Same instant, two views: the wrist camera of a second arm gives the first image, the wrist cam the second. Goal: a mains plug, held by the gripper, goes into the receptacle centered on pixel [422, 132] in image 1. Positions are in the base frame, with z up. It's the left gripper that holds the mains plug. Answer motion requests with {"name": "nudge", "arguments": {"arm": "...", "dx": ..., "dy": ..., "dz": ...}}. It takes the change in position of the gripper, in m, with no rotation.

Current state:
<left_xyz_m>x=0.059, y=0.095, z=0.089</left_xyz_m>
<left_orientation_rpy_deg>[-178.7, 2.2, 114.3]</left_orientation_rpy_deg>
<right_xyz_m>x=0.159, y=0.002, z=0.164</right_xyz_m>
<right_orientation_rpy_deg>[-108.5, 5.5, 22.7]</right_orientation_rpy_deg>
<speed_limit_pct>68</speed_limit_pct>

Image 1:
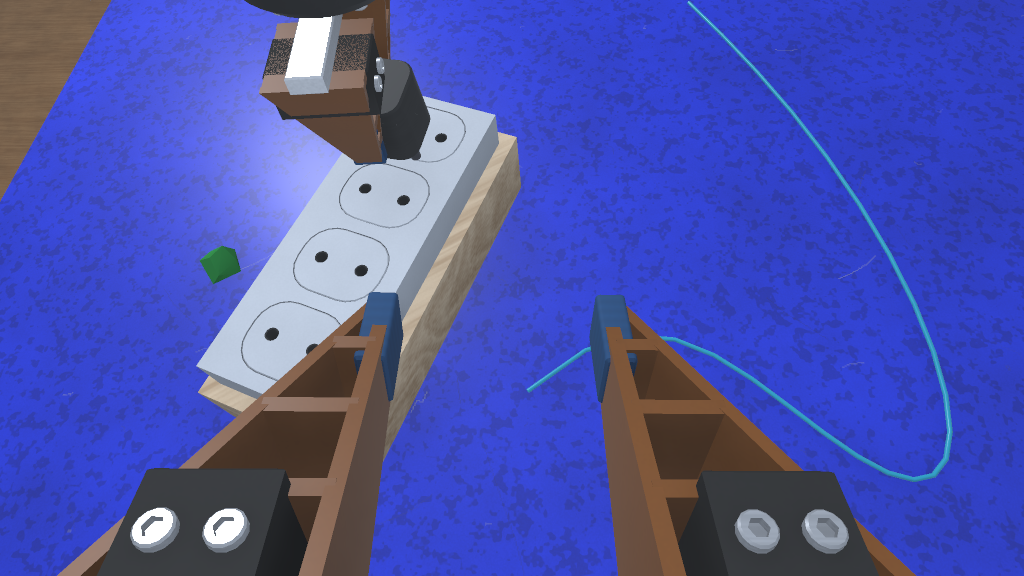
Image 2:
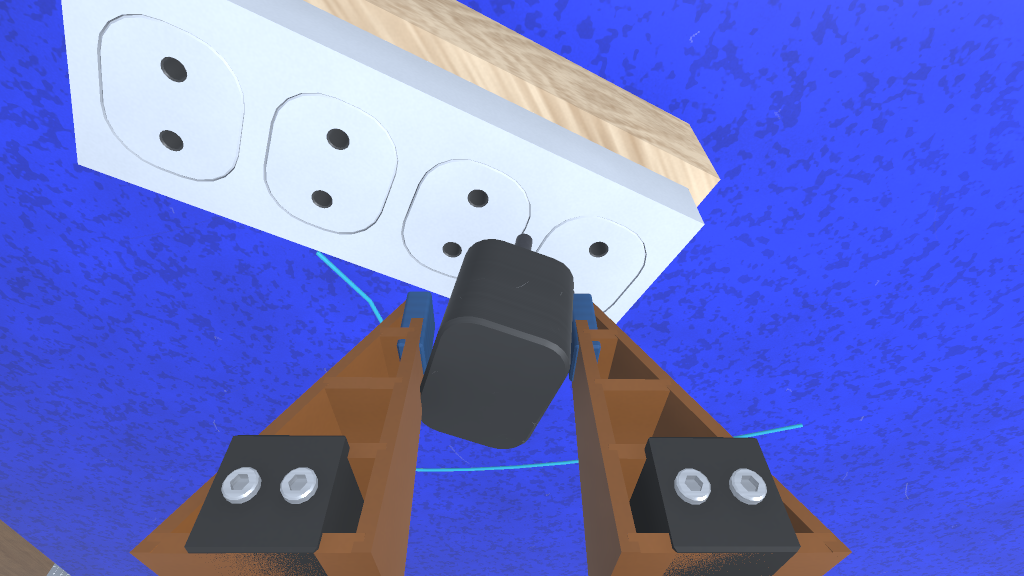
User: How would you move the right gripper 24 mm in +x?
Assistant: {"name": "nudge", "arguments": {"arm": "right", "dx": 0.024, "dy": 0.000, "dz": 0.000}}
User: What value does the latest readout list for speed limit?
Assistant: 68%
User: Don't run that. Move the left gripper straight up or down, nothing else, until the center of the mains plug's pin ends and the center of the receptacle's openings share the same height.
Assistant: {"name": "nudge", "arguments": {"arm": "left", "dx": 0.000, "dy": 0.000, "dz": -0.010}}
